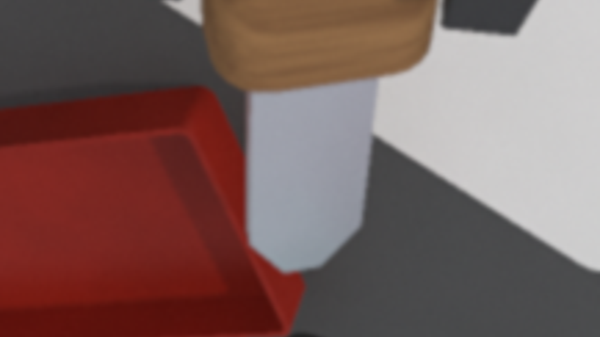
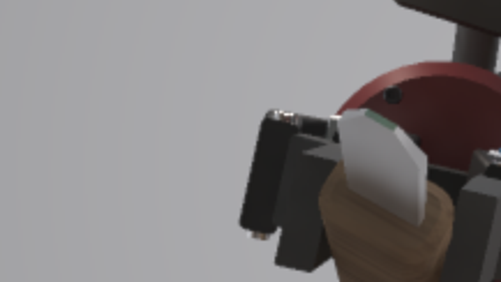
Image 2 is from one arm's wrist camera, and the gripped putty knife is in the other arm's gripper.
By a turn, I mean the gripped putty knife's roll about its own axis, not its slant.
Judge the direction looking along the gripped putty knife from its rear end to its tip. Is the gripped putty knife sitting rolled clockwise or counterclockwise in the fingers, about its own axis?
Counterclockwise
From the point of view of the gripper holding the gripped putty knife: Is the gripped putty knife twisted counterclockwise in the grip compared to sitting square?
Yes
